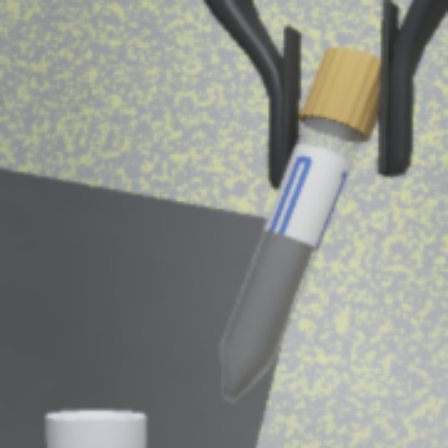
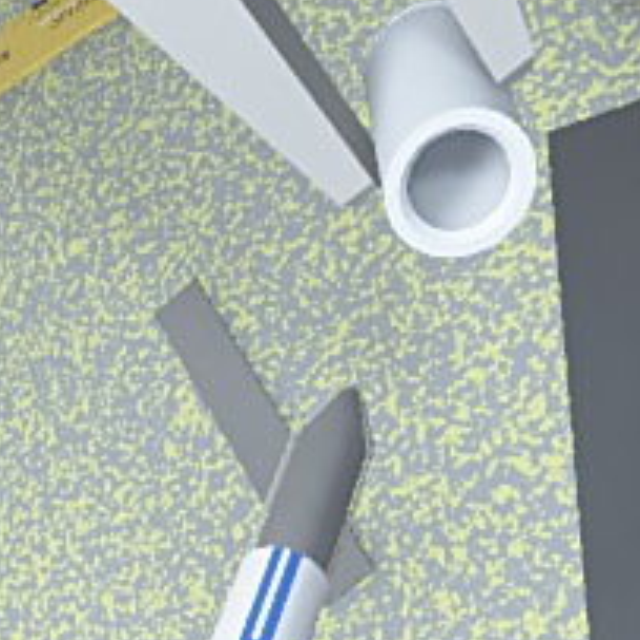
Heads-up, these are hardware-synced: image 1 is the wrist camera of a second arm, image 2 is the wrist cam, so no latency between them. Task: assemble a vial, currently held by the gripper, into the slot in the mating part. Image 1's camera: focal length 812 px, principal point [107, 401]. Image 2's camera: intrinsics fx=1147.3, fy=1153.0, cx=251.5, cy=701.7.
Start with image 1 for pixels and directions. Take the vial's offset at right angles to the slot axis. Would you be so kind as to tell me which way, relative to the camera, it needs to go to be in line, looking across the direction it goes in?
Toward the camera
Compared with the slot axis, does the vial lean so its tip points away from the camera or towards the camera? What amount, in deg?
3.5 degrees away
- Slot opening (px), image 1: [96, 415]
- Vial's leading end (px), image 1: [228, 400]
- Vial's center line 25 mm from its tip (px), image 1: [273, 285]
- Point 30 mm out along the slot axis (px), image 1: [96, 255]
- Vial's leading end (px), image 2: [352, 389]
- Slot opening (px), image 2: [459, 186]
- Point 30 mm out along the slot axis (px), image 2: [496, 320]
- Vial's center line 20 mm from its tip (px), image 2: [314, 493]
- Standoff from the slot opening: 2 mm
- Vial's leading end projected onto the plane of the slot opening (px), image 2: [351, 382]
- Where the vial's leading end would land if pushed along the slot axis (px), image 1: [228, 408]
